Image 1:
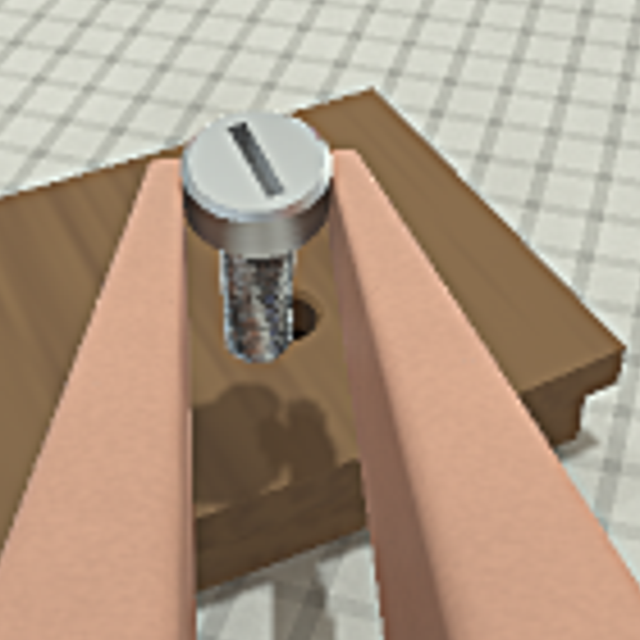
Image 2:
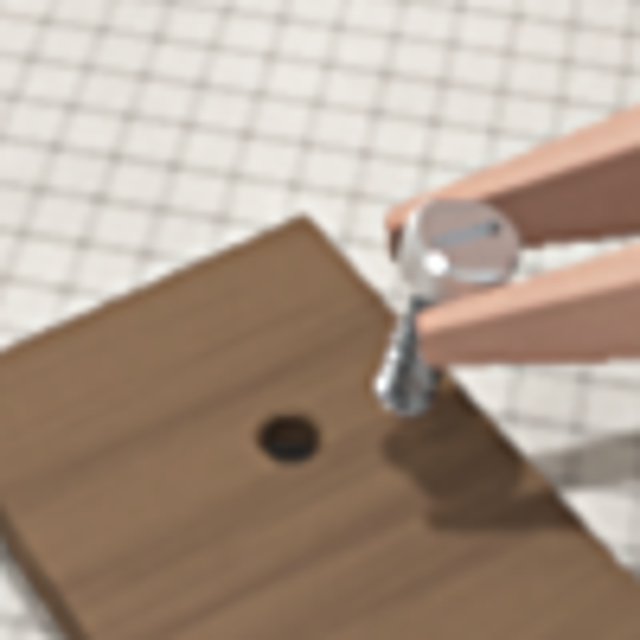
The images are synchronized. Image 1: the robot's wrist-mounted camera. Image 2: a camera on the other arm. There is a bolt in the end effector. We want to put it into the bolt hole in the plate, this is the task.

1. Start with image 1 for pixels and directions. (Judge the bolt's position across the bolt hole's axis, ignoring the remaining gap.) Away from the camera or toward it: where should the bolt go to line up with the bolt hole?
Away from it

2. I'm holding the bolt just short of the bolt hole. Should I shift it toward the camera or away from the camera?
I should shift it away from the camera.

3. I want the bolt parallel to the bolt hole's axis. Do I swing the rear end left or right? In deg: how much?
Left, 1°

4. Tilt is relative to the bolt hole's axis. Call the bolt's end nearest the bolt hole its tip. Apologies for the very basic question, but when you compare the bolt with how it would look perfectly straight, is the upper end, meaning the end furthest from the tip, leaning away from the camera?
No

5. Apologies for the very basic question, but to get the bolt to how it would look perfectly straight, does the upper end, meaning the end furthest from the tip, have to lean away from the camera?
Yes

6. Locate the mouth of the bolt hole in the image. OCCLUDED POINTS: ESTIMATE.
(283, 314)

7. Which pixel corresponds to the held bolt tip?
(258, 337)

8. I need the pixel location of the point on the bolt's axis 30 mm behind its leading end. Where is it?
(256, 168)

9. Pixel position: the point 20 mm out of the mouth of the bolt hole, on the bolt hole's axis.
(280, 194)

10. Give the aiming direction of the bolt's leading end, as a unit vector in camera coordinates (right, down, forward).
[0.05, 0.74, 0.67]

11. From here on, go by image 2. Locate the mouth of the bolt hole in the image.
(290, 435)

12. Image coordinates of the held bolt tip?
(403, 395)

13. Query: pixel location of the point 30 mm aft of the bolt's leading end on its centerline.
(464, 241)

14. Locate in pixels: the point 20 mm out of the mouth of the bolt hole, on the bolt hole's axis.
(295, 343)

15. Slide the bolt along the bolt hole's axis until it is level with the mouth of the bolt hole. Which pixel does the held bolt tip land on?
(398, 442)

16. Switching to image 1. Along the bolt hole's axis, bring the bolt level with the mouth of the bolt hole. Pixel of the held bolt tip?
(260, 398)
